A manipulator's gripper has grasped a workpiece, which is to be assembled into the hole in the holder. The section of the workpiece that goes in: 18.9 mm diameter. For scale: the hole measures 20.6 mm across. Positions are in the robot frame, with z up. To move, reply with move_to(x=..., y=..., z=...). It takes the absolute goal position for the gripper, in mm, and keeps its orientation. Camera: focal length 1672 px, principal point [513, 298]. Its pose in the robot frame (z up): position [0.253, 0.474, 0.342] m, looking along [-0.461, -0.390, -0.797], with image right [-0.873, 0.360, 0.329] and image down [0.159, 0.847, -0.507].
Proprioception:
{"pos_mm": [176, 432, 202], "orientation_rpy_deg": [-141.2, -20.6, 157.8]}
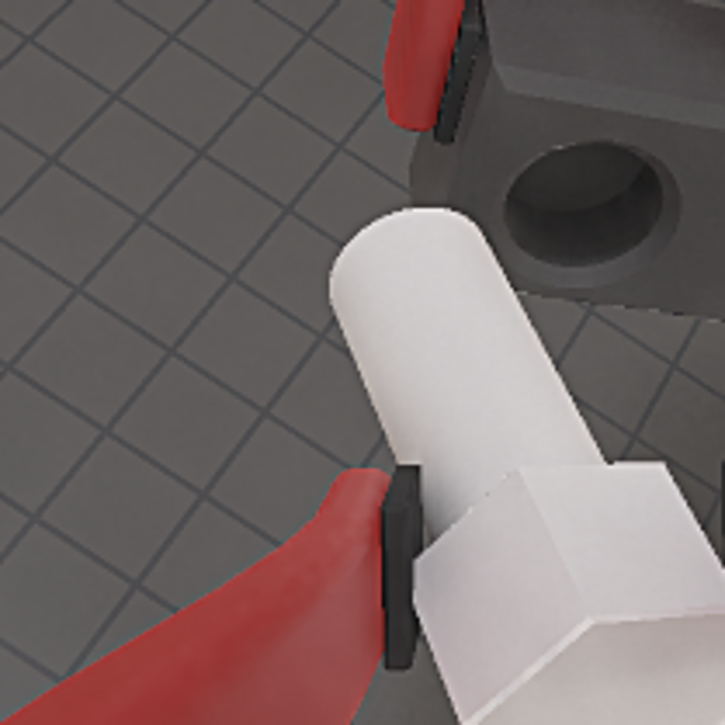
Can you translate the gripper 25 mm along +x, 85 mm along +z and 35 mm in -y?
move_to(x=201, y=397, z=287)
